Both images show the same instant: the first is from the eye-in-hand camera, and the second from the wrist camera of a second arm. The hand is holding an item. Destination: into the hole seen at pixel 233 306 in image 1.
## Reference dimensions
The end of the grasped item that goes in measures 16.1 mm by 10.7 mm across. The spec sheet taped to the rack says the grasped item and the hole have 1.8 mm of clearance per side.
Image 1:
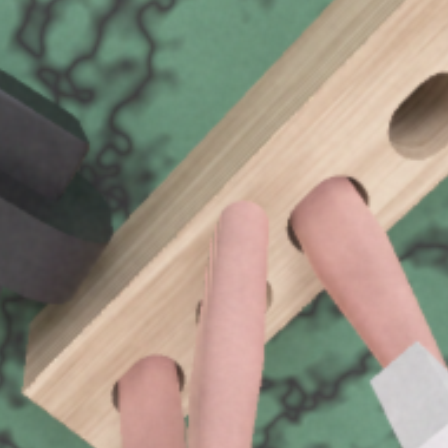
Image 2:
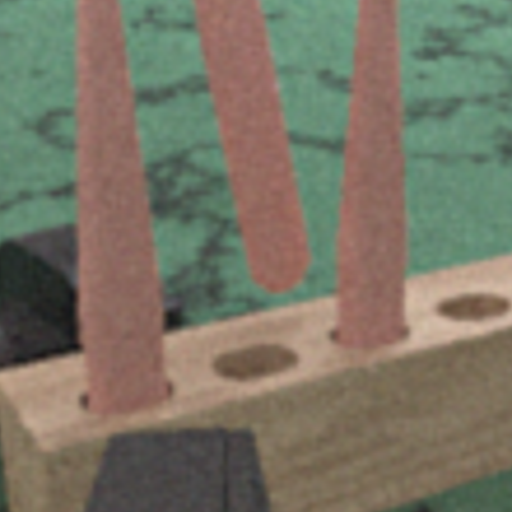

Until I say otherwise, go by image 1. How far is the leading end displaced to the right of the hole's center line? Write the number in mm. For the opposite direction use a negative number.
6.5
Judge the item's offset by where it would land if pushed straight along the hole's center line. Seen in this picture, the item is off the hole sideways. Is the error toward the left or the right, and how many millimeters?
Toward the right, 6.5 mm
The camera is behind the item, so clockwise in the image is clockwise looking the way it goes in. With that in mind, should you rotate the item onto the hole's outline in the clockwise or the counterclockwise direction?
Rotate it in the clockwise direction.
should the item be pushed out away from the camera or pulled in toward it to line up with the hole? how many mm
pushed out away from the camera, 21.0 mm
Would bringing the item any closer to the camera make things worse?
Yes
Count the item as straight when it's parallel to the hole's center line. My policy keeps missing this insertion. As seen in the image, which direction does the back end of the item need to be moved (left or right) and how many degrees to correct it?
Right, 10.0 degrees
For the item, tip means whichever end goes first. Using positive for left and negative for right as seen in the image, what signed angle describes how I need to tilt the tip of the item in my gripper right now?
10.0°
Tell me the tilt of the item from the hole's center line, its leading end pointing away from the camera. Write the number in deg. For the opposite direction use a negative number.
-0.4
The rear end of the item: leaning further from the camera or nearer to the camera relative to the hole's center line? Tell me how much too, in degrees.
0.4° further
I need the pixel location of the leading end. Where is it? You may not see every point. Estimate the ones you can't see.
[239, 229]
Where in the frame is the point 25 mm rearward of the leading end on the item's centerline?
[234, 282]
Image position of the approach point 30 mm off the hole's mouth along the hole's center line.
[251, 366]
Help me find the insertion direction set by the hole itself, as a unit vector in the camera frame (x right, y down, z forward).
[-0.05, -0.55, 0.83]
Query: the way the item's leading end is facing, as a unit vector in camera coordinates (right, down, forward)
[0.12, -0.60, 0.79]
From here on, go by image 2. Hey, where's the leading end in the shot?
[284, 283]
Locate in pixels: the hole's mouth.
[255, 361]
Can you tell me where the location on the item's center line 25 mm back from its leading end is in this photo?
[263, 182]
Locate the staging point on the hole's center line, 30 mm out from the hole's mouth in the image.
[252, 233]
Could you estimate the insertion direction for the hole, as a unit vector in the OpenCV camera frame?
[-0.03, 0.90, 0.43]
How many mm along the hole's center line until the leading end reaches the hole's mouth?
9.1 mm
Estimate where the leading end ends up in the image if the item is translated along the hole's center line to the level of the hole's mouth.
[284, 319]
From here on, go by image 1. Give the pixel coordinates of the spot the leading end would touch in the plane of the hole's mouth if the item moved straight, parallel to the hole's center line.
[234, 214]
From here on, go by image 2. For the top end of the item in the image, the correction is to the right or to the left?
right
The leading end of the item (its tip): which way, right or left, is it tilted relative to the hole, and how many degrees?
Right, 10.0°
